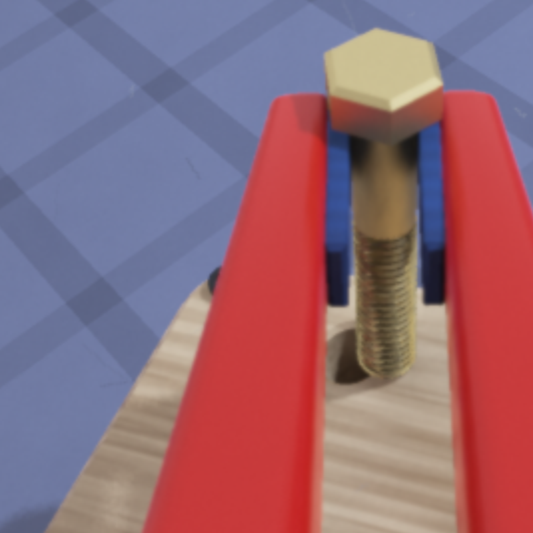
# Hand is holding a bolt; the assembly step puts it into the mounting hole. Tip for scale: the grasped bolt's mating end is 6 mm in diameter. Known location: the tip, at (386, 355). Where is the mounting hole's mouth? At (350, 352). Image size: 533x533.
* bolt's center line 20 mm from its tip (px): (384, 215)
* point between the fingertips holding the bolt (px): (383, 117)
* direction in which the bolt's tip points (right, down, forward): [0.01, 0.79, 0.61]

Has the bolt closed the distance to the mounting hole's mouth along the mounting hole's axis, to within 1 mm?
yes
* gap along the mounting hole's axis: 1 mm
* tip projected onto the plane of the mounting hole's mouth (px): (388, 360)

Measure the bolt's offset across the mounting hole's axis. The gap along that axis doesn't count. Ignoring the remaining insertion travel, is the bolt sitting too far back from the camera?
No.

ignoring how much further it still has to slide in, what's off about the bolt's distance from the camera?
it's too close

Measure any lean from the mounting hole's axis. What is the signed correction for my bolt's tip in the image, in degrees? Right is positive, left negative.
11°
